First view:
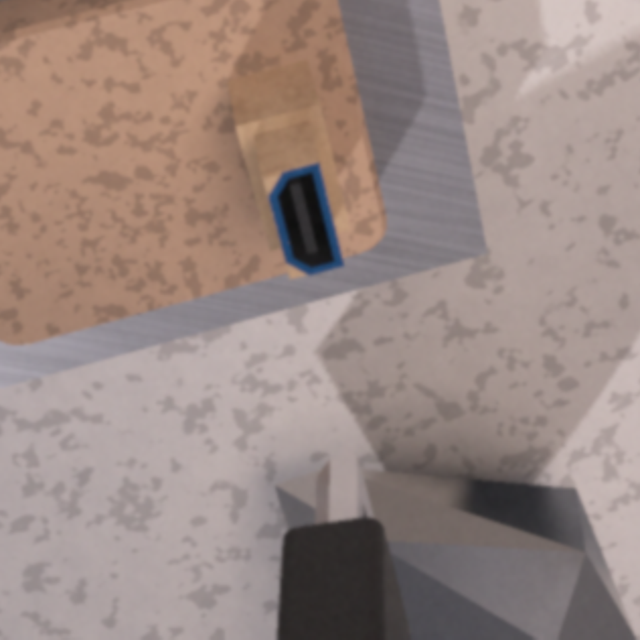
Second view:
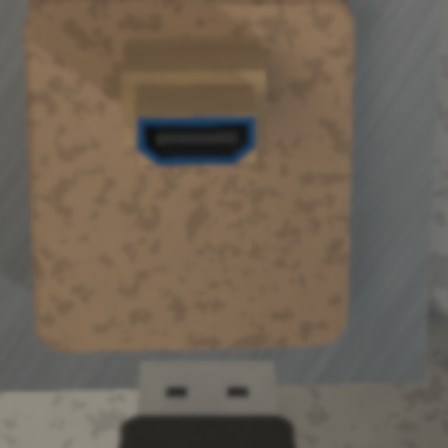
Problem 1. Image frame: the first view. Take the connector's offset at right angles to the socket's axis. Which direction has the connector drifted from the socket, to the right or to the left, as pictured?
It has drifted to the left.
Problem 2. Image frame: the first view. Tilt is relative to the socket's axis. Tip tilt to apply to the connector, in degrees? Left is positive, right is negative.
+10°
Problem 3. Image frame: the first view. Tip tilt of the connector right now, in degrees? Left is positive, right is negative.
-10°
